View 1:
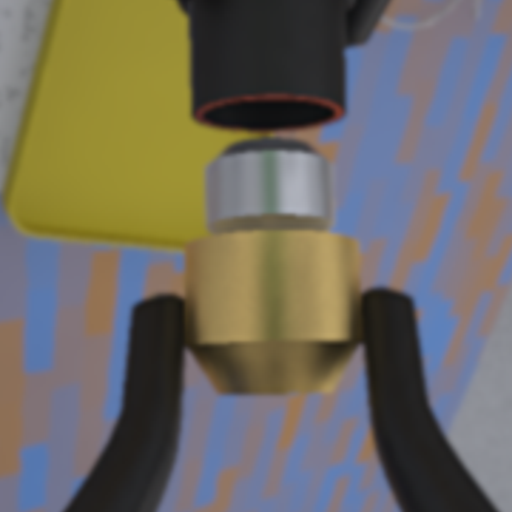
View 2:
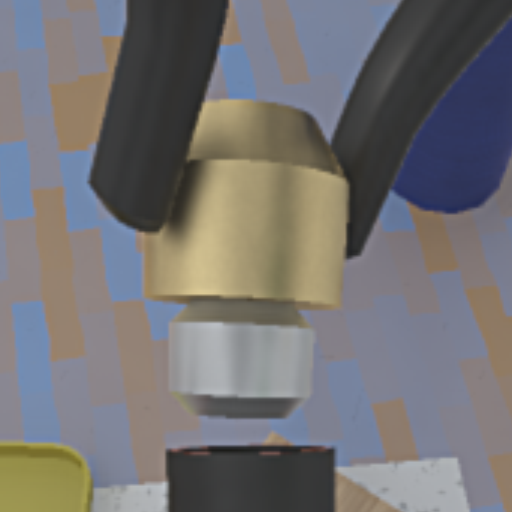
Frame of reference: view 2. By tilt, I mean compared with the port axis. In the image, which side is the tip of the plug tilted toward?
Left
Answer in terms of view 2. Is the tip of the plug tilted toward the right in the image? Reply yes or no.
no
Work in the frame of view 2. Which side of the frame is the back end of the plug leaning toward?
Right
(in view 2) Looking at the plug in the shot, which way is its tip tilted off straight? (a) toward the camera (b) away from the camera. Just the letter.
b
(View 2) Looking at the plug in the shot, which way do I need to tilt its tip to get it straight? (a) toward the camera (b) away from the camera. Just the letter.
a
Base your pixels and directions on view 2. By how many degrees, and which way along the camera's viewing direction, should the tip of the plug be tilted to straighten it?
4° toward the camera
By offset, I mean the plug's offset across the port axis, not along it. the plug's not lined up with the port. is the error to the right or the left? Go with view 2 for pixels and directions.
to the left
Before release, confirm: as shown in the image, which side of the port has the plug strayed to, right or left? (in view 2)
Left
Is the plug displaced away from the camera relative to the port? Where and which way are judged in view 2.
Yes
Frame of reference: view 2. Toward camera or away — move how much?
2.1 mm toward the camera.
